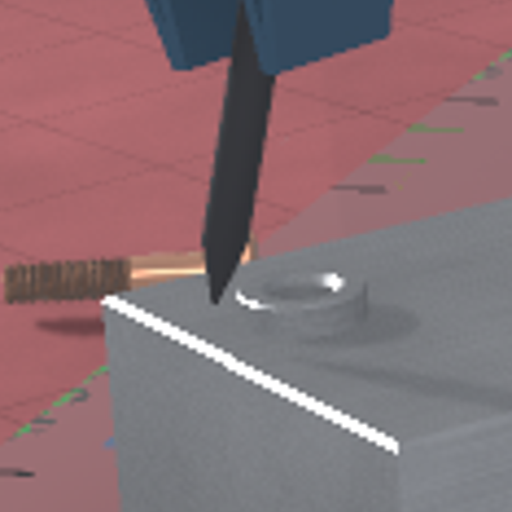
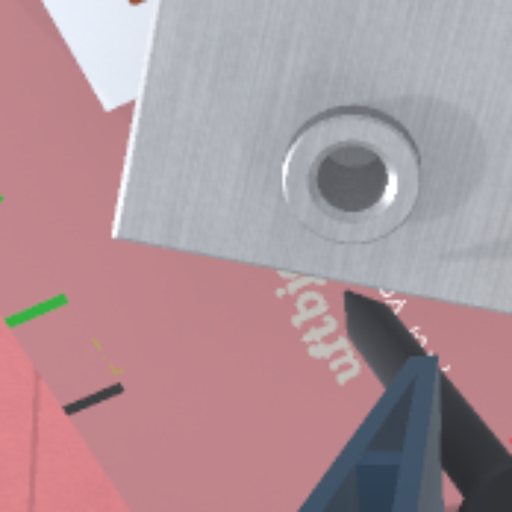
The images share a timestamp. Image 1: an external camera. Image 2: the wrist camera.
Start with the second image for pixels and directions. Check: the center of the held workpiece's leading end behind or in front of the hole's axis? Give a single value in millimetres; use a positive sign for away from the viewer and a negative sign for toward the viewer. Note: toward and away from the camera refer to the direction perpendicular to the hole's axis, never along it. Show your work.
The second image: tip at (346, 293), hole at (352, 182)
The first image: tip at (214, 302), hole at (301, 286)
Let g be the gap along the axis, d the offset away from the second image's camera, and s the offset to the right in the second image
s ≈ -0.3 mm
In the second image it looks 12.2 mm out along the axis: 0.36 g + 0.93 d = 12.2
In the first image it looks -1.0 mm out along the axis: 0.95 g - 0.19 d - 0.23 s = -1.0
Solving: g = 1.4 mm, d = 12.6 mm
Answer: 12.6
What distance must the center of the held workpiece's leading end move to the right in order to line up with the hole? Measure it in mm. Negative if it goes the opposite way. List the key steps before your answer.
Tip at (346, 293), hole at (352, 182)
Gap along the axis ≈ 1.4 mm
Pushed straight in, it lands at (347, 287)
Its miss has a component of 3.1 px to the left
Scale that way ≈ 9.22 px/mm
Offset = 3.1 / 9.22 = 0.3 mm
Answer: 0.3
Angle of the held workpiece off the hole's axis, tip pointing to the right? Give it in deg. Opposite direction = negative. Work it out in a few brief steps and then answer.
Tip at (346, 293)
30 mm back along its center line: (452, 431)
If it were straight, that would be at (342, 445)
The difference has a component of 110.3 px to the right
At about 11.39 px/mm, that's 110.3 / 11.39 = 9.7 mm
Its tail end leans asin(9.7 / 30) = 19° that way, so its tip points to the left
Answer: -19
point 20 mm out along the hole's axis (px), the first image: (287, 117)
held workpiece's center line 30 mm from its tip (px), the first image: (252, 69)
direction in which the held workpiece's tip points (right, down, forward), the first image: [-0.15, 0.89, 0.43]
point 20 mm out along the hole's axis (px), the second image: (351, 259)
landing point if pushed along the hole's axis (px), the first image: (215, 314)
